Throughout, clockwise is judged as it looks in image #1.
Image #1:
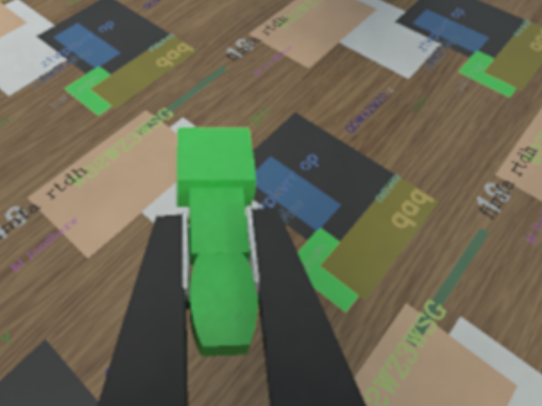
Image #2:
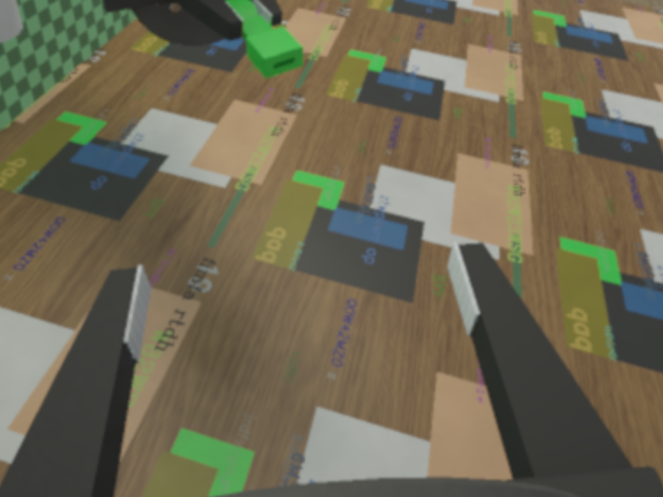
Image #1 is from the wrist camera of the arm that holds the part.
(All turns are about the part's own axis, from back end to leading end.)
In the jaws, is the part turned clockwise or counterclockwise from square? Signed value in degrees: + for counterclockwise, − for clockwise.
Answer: -6
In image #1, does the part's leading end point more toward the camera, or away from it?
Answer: Away
